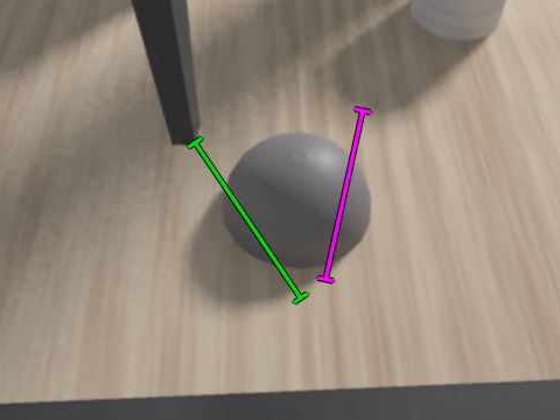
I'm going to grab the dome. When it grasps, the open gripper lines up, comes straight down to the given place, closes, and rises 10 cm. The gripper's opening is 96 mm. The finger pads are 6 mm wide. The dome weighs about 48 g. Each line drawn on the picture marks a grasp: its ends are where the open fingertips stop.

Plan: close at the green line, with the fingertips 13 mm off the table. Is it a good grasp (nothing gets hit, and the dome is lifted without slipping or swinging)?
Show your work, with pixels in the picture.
Open fingertips: (195, 142) and (300, 298)
Way in: clear.
The fingers overlap it by 11 mm from their tips.
They meet a corner or a slope.
That's too steep for friction to hold.
Answer: No
